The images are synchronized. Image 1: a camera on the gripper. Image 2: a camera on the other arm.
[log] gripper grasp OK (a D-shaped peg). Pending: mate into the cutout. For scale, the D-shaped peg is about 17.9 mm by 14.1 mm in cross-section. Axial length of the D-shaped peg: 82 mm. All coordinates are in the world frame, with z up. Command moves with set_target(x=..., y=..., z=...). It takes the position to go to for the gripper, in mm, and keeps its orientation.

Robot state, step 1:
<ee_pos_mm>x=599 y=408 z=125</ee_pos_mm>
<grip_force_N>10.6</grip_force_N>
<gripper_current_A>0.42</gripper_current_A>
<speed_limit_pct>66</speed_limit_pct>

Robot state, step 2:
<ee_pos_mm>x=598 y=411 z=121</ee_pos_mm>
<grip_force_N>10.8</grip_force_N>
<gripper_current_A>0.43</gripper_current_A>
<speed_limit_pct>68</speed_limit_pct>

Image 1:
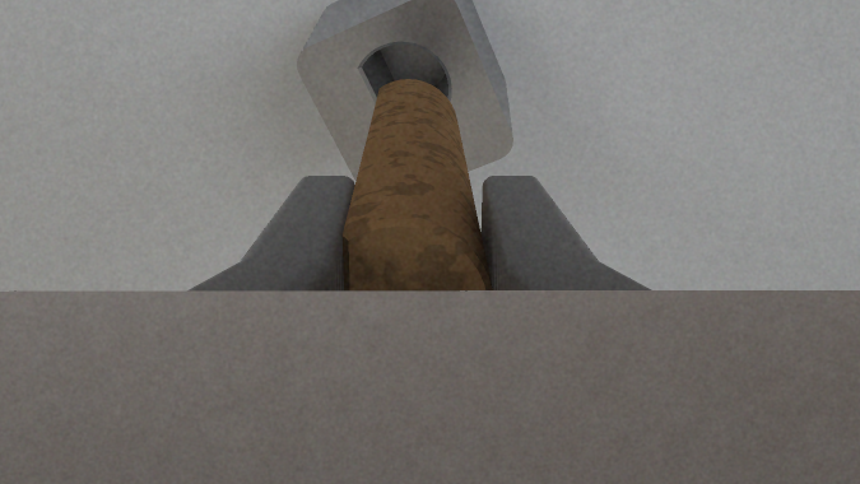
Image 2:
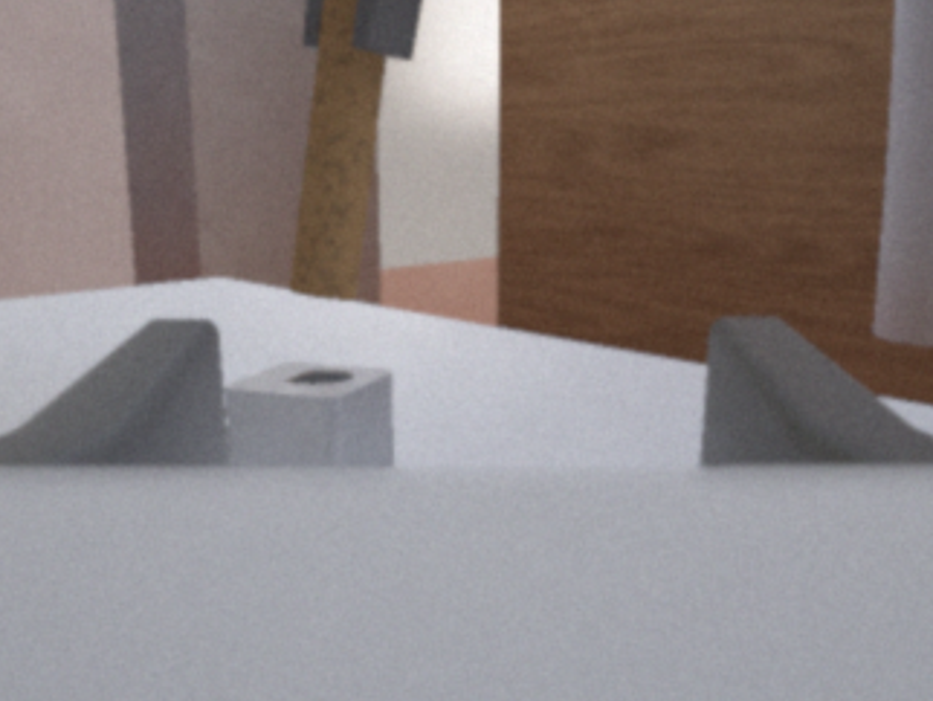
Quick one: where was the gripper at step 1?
x=599 y=408 z=125
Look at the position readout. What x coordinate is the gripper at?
598
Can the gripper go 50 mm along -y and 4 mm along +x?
set_target(x=602, y=361, z=121)
